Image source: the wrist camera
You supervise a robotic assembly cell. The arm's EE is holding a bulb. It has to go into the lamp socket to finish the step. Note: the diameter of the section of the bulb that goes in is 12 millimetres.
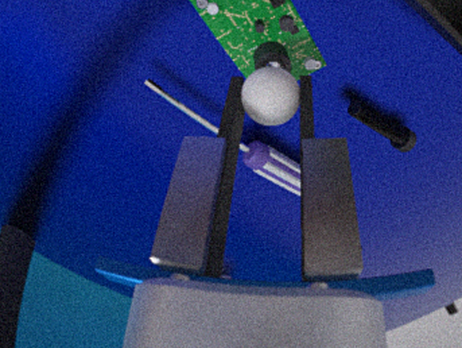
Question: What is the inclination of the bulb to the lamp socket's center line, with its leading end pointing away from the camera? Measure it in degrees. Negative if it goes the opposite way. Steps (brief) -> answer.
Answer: Leading end at [275, 71]
30 mm back along its center line: [270, 98]
If it were straight, that would be at [284, 107]
The difference has a component of 10.5 px towards the camera
At about 1.71 px/mm, that's 10.5 / 1.71 = 6.1 mm
Its rear end leans asin(6.1 / 30) = 12° that way, so its leading end points away from the camera
Final answer: 12
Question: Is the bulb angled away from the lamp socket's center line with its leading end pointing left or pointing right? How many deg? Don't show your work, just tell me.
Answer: right, 9 deg
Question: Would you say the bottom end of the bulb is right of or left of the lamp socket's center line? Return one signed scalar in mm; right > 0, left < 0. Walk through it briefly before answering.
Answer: Leading end at [275, 71], lamp socket at [273, 68]
Gap along the axis ≈ 1.6 mm
Pushed straight in, it lands at [274, 69]
Its miss has a component of 1.0 px right
Scale that way ≈ 1.88 px/mm
Offset = 1.0 / 1.88 = 0.5 mm
Final answer: 0.5
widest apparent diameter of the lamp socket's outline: 25 px
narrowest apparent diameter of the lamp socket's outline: 21 px
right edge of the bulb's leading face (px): [285, 69]
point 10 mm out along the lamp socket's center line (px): [276, 79]
